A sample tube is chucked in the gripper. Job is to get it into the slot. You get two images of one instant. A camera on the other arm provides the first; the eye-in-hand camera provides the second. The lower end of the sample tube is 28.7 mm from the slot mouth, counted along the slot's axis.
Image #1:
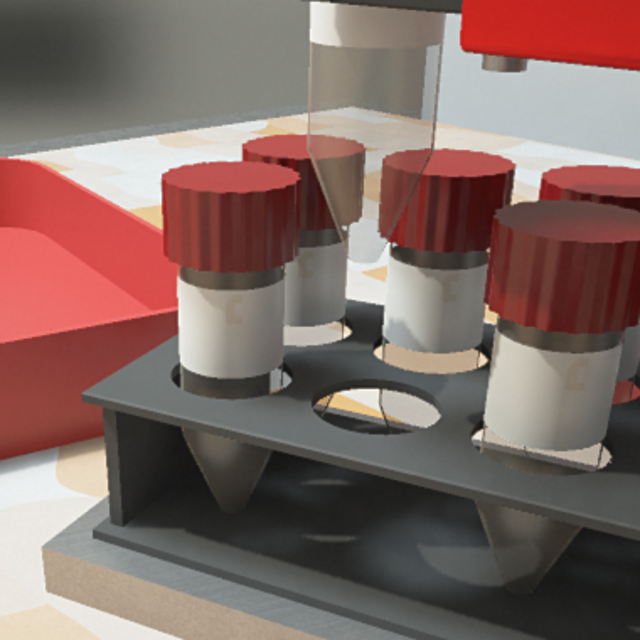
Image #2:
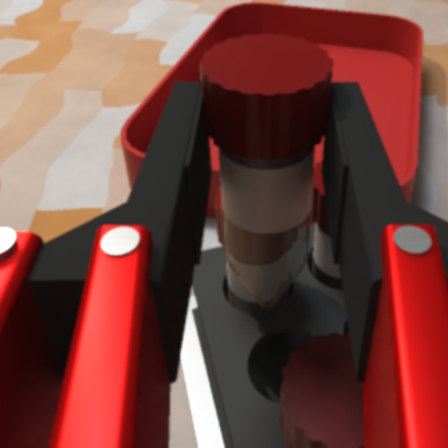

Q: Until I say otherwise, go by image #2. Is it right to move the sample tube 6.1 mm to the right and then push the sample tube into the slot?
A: Yes. It's already straight, so go ahead.
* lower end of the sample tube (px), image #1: (363, 259)
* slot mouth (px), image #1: (376, 405)
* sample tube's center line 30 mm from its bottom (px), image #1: (374, 66)
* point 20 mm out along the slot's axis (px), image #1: (383, 300)
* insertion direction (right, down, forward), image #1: [-0.01, 0.88, 0.47]
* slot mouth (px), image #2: (288, 364)
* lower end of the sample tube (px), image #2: (267, 299)
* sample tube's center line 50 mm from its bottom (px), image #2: (266, 140)
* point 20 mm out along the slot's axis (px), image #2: (290, 320)
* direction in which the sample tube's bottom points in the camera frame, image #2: [-0.01, 0.83, 0.56]
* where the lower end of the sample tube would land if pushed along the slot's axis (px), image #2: (267, 364)
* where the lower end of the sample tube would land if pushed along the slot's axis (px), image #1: (354, 415)
